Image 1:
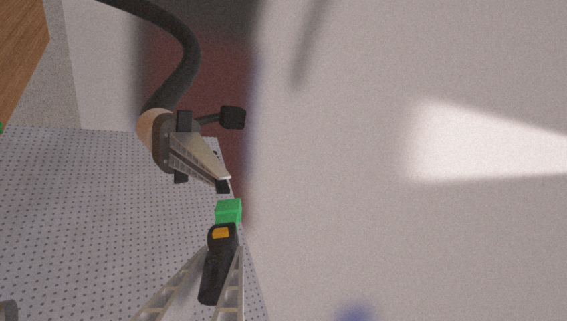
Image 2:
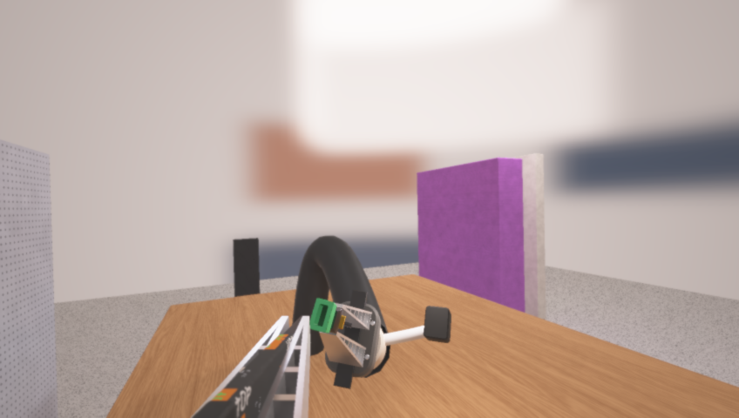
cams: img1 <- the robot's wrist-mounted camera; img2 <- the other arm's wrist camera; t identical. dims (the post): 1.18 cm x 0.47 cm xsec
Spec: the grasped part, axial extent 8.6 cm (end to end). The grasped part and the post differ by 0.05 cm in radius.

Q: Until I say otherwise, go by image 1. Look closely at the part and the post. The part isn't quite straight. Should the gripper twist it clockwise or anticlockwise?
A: clockwise
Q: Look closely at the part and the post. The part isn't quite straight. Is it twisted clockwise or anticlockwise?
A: anticlockwise
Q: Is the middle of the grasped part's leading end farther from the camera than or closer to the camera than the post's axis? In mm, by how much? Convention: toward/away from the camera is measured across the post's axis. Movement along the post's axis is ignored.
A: closer, 3.5 mm
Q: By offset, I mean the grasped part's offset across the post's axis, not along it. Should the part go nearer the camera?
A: No
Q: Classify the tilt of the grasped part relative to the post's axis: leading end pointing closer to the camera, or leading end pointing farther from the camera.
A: farther
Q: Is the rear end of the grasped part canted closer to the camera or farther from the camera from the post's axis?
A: closer
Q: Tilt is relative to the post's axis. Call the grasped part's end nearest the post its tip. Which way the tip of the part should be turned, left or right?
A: It should be turned to the left.
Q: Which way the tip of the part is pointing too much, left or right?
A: It points too much to the right.
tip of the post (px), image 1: (223, 191)
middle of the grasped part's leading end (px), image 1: (229, 204)
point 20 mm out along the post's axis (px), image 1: (227, 202)
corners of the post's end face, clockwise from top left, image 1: (217, 189), (230, 189), (229, 193), (216, 194)
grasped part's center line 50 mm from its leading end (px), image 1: (222, 246)
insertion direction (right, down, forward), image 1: [-0.37, -0.37, 0.86]
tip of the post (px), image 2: (304, 327)
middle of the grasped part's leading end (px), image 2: (321, 315)
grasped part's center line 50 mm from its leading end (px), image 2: (330, 319)
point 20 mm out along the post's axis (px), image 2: (311, 318)
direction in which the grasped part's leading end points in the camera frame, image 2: [0.00, -0.37, -0.93]
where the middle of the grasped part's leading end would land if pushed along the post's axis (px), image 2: (312, 327)
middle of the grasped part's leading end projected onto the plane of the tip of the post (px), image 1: (224, 187)
